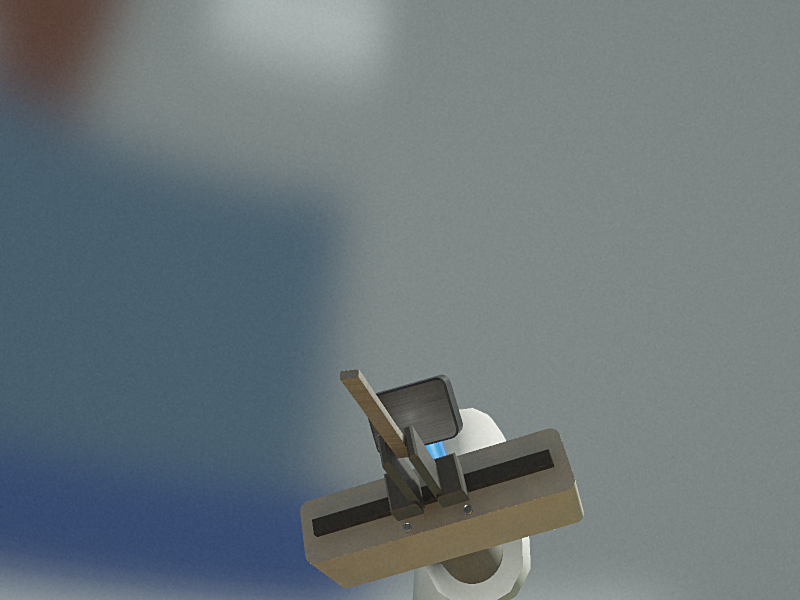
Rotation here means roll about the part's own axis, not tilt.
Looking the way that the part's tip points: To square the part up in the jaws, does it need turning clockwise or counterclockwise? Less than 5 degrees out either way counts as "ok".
clockwise
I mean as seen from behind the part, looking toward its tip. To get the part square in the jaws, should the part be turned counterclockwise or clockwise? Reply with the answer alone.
clockwise
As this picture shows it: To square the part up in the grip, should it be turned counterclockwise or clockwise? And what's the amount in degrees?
12.6 degrees counterclockwise
